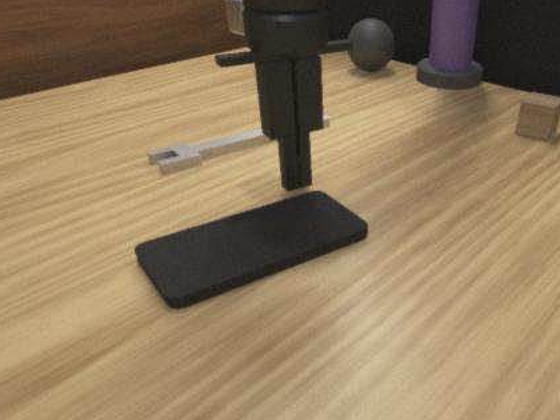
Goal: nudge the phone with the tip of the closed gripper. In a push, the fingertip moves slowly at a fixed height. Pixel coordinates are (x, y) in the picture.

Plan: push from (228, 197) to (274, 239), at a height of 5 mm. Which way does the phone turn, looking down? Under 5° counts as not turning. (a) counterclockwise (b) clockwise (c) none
b
